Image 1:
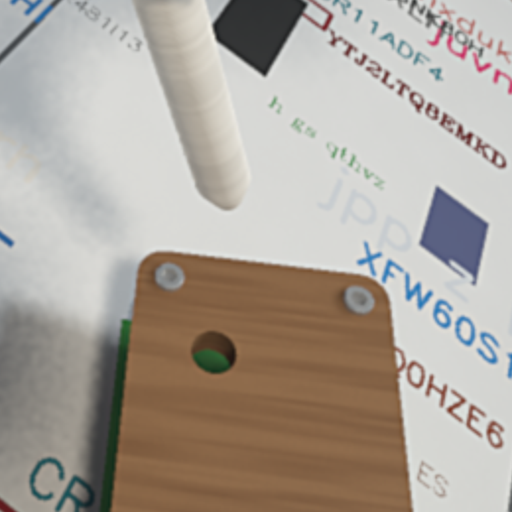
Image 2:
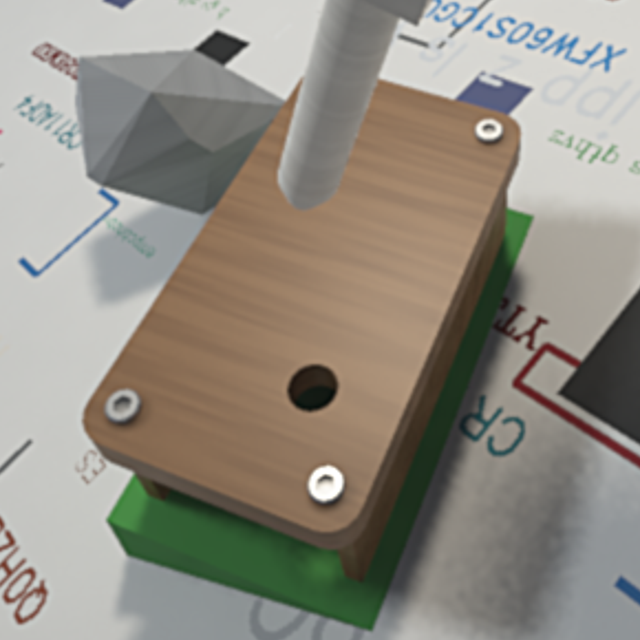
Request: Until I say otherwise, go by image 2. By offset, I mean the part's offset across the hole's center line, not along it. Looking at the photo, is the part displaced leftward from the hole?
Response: No

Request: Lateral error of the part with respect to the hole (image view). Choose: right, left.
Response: Right

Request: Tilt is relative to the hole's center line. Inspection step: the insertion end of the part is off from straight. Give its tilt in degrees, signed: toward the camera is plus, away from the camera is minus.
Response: -10°

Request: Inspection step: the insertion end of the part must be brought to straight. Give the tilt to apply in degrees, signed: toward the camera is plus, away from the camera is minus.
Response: 10°

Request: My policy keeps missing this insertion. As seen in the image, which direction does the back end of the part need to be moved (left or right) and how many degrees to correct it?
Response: Left, 14 degrees

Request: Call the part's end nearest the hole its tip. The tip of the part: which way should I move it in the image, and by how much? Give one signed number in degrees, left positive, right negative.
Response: -14°
